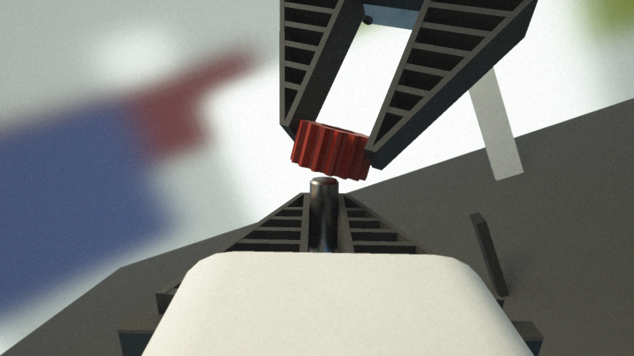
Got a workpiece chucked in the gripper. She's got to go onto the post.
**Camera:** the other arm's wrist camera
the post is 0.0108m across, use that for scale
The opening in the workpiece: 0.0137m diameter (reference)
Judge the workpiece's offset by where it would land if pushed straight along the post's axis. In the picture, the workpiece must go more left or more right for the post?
More left
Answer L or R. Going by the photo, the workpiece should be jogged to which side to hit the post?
L
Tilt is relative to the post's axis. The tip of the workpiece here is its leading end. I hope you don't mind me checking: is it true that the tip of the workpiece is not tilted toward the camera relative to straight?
No
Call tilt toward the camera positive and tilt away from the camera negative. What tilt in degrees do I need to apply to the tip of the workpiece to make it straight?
-3°
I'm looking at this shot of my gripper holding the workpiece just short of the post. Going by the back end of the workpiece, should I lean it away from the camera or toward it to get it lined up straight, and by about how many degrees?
Toward the camera, 3°
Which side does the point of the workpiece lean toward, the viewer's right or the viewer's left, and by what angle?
The viewer's left, 13°
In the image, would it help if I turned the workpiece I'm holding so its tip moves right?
Yes
